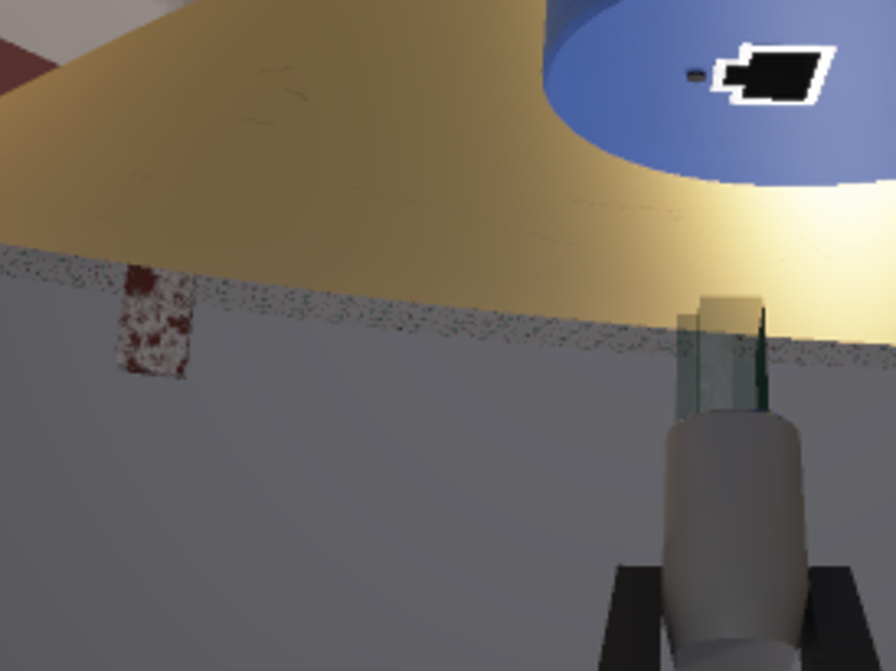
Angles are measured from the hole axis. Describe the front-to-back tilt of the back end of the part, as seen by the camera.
Leaning toward the camera

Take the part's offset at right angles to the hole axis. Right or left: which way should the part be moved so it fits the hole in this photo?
right

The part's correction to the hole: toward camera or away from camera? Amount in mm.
Toward camera, 14.2 mm.

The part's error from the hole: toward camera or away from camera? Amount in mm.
Away from camera, 14.2 mm.
